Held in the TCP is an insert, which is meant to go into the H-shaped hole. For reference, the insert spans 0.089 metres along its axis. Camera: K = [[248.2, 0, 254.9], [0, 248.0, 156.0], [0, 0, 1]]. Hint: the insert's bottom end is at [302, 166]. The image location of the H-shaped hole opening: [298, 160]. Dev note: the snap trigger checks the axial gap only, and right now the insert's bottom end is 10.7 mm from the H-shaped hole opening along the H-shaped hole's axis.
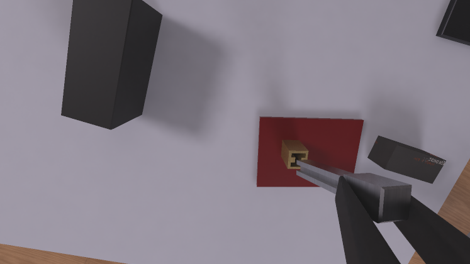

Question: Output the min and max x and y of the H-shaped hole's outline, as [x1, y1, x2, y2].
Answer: [290, 153, 305, 166]
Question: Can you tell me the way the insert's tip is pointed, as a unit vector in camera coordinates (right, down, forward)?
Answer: [-0.25, -0.14, 0.96]
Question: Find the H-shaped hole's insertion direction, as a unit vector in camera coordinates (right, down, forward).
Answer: [-0.07, -0.33, 0.94]
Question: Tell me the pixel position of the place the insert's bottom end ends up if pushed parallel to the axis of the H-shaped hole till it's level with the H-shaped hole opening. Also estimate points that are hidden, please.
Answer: [299, 161]
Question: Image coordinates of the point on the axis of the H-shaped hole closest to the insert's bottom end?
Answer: [301, 165]
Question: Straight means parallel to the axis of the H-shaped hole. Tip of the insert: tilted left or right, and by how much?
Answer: Left by 11°
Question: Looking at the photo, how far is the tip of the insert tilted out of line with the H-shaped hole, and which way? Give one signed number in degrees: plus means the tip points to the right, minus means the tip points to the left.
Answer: -11°
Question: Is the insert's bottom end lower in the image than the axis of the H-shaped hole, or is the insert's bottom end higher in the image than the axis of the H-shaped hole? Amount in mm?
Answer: lower, 1.6 mm
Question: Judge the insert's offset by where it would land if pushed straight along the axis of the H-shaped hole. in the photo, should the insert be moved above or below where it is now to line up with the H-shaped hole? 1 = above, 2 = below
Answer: 1
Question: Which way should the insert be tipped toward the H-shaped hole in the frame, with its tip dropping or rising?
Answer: rising
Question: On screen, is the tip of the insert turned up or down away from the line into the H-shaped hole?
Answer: down
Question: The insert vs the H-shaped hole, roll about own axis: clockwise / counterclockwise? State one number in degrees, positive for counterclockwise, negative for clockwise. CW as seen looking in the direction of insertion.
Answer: 0
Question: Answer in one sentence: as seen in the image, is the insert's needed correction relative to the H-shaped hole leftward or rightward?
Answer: Its needed correction is leftward.
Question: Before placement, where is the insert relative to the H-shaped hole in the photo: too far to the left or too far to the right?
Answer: It's too far to the right.
